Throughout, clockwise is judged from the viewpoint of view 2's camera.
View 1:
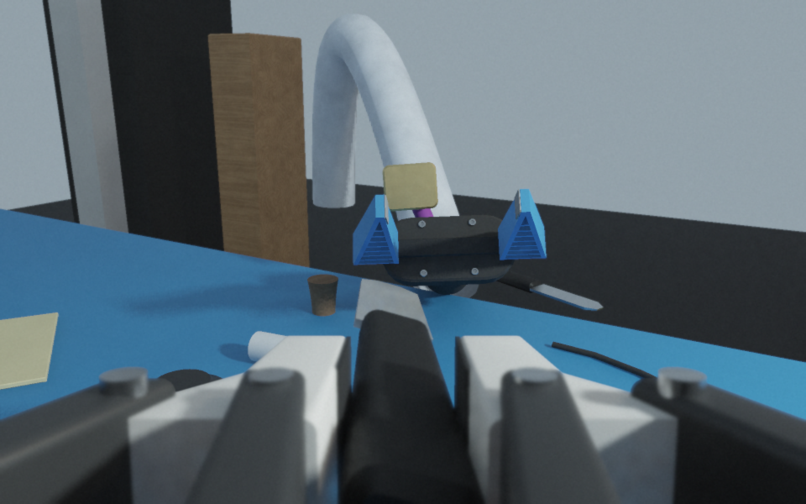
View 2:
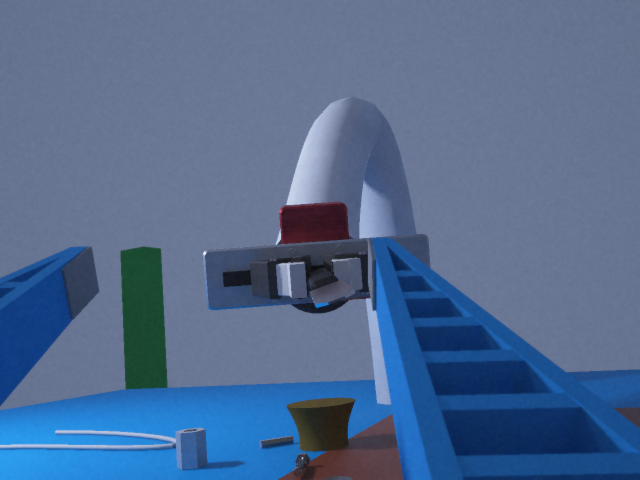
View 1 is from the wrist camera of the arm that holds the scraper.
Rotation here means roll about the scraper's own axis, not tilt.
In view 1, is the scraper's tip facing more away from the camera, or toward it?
away
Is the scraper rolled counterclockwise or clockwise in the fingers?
counterclockwise
